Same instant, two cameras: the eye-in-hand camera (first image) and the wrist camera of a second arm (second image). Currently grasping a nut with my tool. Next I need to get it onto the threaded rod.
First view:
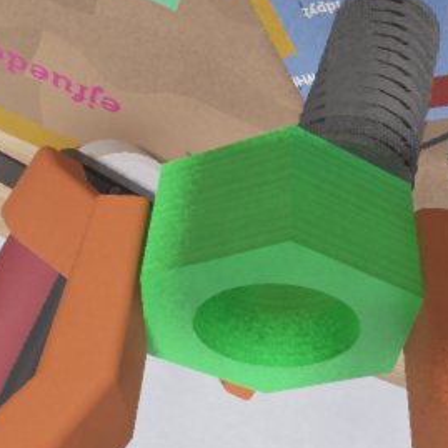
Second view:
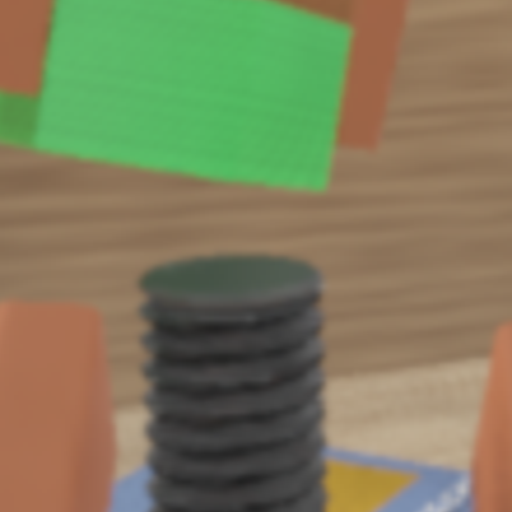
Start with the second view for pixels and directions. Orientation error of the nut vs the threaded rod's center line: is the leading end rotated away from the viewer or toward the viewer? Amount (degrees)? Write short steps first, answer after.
If it were straight, the nut would be seen about 81° from end-on
It's seen about 88° from end-on
Its rear end leans 88 - 81 = 7° away from the viewer, so its leading end points toward the viewer
Answer: toward, 7°
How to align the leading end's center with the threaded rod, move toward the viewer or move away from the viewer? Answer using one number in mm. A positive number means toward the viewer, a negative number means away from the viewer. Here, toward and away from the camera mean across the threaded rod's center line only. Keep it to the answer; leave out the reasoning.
-0.1
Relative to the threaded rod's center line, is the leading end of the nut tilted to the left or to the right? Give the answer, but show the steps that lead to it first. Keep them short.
Leading end at (146, 163)
10 mm back along its center line: (159, 82)
If it were straight, that would be at (143, 81)
The difference has a component of 15.7 px to the right
At about 8.22 px/mm, that's 15.7 / 8.22 = 1.9 mm
Its rear end leans asin(1.9 / 10) = 11° that way, so its leading end points to the left
Answer: left
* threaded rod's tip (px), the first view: (346, 181)
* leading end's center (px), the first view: (280, 216)
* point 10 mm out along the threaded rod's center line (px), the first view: (334, 225)
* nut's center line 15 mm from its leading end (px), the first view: (277, 296)
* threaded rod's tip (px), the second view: (230, 272)
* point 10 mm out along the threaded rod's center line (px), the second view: (227, 193)
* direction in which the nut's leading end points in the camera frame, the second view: [-0.16, 0.99, 0.03]
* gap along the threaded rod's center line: 14.1 mm
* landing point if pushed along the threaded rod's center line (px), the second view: (151, 275)
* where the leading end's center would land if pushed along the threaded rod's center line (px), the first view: (301, 154)
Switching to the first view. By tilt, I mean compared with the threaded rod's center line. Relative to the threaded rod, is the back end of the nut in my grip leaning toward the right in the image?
Yes
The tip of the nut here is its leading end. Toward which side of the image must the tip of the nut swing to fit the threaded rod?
Right
